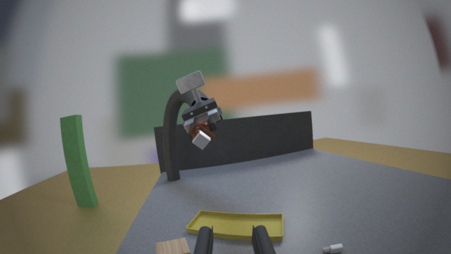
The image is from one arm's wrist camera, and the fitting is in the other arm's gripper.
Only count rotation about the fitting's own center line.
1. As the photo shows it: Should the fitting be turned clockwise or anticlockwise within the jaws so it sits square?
clockwise
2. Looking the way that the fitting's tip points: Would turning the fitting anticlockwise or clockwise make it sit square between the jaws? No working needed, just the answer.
anticlockwise
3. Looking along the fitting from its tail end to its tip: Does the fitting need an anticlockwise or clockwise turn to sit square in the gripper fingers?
anticlockwise
